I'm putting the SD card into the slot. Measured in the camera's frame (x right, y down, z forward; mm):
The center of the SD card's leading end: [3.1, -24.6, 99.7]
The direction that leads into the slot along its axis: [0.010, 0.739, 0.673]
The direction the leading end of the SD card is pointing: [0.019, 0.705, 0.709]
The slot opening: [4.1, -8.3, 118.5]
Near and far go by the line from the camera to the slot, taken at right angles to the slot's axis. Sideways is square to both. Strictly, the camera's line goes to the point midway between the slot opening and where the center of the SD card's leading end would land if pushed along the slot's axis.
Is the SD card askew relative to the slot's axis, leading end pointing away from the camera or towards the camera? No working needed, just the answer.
Away
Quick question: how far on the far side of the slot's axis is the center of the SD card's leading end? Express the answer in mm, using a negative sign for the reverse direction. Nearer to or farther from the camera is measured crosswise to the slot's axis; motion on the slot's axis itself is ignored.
-3
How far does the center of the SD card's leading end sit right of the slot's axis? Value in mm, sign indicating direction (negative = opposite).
-1
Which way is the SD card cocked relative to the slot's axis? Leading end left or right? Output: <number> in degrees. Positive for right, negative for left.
0
